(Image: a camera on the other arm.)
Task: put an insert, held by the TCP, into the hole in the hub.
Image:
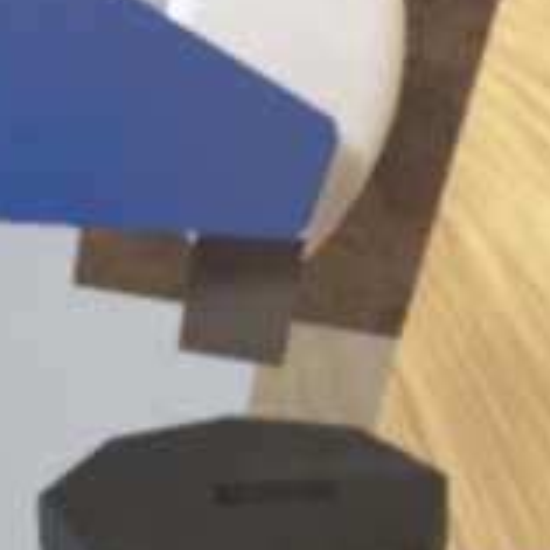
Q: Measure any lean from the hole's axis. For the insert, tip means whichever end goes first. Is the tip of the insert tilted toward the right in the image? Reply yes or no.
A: no
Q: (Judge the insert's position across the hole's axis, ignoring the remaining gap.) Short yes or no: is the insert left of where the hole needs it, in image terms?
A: Yes
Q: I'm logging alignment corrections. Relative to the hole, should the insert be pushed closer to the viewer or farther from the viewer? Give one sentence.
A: It should be pushed closer to the viewer.
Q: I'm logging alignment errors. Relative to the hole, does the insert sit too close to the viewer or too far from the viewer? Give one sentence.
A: It sits too far from the viewer.
